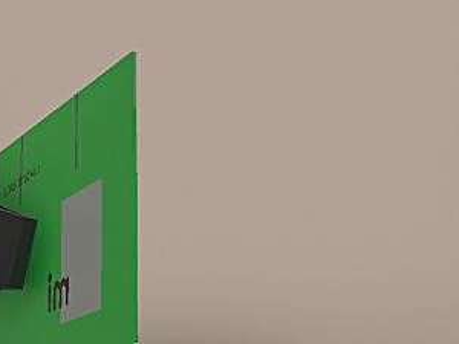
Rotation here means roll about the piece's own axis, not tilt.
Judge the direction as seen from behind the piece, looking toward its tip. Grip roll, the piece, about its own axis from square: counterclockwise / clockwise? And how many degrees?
7.4° clockwise

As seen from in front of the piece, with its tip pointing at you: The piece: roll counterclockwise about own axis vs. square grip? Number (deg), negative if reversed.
7.4

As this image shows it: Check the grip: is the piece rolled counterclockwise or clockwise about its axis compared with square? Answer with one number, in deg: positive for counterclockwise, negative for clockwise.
7.4
